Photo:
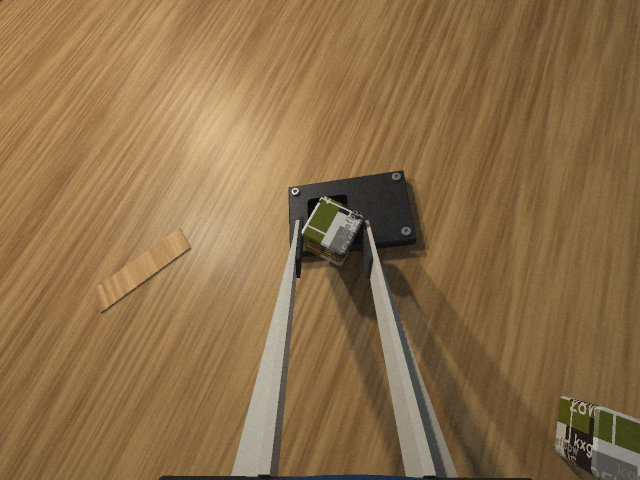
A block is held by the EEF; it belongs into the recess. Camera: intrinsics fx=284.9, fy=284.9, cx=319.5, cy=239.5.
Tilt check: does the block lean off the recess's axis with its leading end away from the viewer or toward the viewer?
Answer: away
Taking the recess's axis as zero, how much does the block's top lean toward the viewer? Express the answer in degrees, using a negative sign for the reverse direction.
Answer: 4
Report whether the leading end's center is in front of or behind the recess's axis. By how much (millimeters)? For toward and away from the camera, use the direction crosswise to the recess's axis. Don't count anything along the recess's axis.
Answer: 18.1 mm in front
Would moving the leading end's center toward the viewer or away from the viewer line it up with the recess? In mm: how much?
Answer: 18.1 mm away
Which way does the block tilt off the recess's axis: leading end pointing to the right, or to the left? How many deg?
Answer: 9° left
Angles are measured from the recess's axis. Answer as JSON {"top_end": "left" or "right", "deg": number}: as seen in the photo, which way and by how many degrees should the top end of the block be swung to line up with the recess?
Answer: {"top_end": "left", "deg": 9}
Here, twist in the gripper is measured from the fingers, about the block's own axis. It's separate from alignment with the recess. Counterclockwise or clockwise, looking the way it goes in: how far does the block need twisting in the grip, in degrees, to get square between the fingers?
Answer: counterclockwise, 27 degrees
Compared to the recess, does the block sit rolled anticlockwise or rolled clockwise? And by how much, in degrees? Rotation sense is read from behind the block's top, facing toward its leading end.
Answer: 31° clockwise
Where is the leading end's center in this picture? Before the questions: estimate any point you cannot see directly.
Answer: (331,239)
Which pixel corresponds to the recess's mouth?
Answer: (328,214)
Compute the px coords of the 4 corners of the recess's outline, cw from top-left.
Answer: (306,199), (346,193), (350,231), (308,236)
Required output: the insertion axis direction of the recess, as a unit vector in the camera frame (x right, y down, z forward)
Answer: [0.18, 0.33, 0.93]
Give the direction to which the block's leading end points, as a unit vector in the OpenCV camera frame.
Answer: [0.00, 0.32, 0.95]
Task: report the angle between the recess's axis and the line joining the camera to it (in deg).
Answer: 26
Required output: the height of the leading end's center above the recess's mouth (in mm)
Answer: 2.8
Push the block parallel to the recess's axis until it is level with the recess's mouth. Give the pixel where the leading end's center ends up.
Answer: (331,241)
